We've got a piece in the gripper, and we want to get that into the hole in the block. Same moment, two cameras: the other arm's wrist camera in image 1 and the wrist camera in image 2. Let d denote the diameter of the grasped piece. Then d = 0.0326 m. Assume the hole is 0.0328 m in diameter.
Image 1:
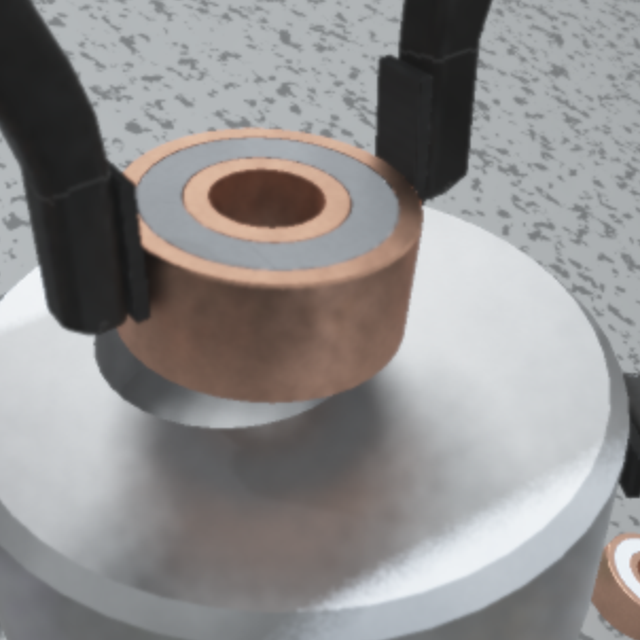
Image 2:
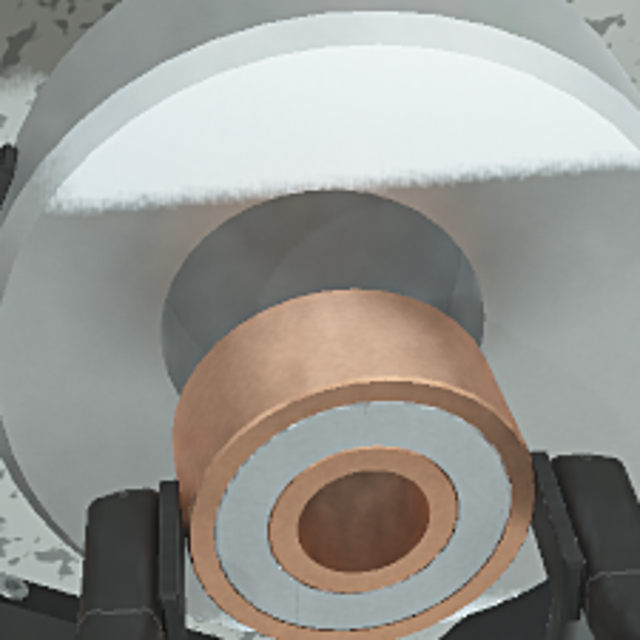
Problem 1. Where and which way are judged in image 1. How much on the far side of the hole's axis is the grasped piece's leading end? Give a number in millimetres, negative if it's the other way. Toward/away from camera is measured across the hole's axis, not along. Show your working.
Image 1: leading end at [258, 307], hole at [229, 332]
Image 2: leading end at [335, 428], hole at [322, 333]
Let g be the gap along the axis, d the offset away from image 1's camera, and s the offset to the right in image 1
s ≈ 3.5 mm
In image 1 it looks 2.6 mm out along the axis: 0.78 g + 0.63 d - 0.01 s = 2.6
In image 2 it looks 9.5 mm out along the axis: 0.55 g - 0.68 d + 0.48 s = 9.5
Solving: g = 7.7 mm, d = -5.3 mm
Answer: -5.3
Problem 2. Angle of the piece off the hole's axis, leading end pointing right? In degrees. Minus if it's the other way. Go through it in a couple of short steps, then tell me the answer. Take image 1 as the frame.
Leading end at [258, 307]
10 mm back along its center line: [264, 231]
If it were straight, that would be at [255, 233]
The difference has a component of 8.8 px right
At about 9.4 px/mm, that's 8.8 / 9.4 = 0.9 mm
Its back end leans asin(0.9 / 10) = 5° that way, so its leading end points left
Answer: -5
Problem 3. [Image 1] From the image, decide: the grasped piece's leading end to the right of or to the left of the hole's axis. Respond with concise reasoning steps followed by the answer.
Leading end at [258, 307], hole at [229, 332]
Gap along the axis ≈ 7.6 mm
Pushed straight in, it lands at [260, 359]
Its miss has a component of 30.0 px right
Scale that way ≈ 8.47 px/mm
Offset = 30.0 / 8.47 = 3.5 mm
Answer: Right
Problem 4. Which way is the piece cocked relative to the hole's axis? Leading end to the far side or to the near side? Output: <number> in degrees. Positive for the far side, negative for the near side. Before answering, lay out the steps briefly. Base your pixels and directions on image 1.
If it were straight, the piece would be seen about 52° from end-on
It's seen about 54° from end-on
Its back end leans 54 - 52 = 2° to the far side, so its leading end points to the near side
Answer: -2
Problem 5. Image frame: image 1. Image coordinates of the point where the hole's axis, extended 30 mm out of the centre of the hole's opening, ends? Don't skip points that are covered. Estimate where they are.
[215, 107]
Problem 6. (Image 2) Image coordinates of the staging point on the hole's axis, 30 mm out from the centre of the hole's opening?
[351, 528]
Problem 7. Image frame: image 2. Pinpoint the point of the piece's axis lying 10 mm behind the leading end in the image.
[354, 493]
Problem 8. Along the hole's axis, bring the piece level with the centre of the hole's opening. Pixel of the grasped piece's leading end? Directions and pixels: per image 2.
[328, 384]
